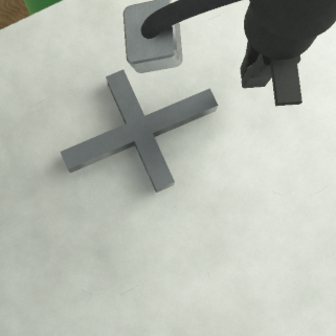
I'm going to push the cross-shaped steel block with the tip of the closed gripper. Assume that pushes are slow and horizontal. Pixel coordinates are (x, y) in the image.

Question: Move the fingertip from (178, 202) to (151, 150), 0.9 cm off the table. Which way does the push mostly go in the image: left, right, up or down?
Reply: up

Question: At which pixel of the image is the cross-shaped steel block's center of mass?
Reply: (139, 130)

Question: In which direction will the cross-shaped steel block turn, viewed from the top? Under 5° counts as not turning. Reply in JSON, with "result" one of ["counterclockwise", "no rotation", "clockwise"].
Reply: {"result": "no rotation"}
